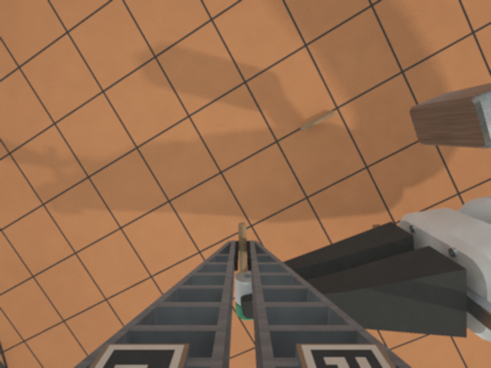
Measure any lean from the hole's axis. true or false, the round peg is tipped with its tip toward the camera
false
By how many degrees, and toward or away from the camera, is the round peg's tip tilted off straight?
4 degrees, away from the camera.
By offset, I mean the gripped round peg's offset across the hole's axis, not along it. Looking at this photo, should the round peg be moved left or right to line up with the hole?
It should be moved right.
